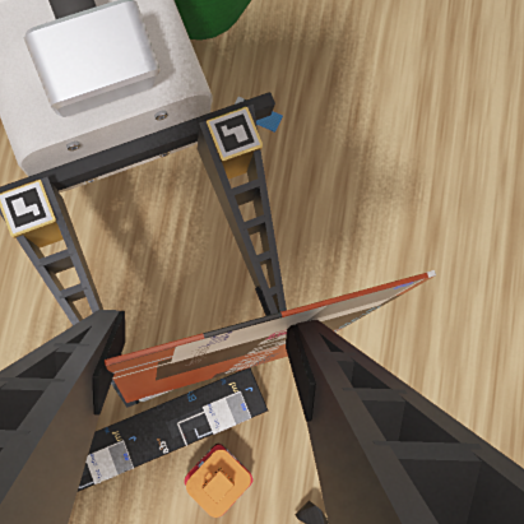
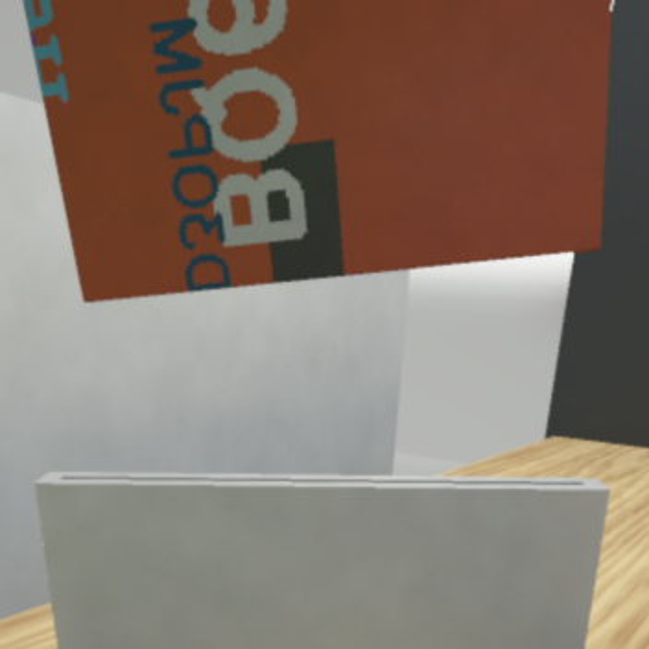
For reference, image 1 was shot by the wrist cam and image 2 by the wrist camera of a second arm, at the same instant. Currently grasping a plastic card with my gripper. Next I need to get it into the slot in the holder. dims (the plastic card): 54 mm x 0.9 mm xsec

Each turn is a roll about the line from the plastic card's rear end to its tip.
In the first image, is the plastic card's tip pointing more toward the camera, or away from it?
Away

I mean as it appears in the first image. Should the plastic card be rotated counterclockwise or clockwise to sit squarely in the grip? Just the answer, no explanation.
Clockwise
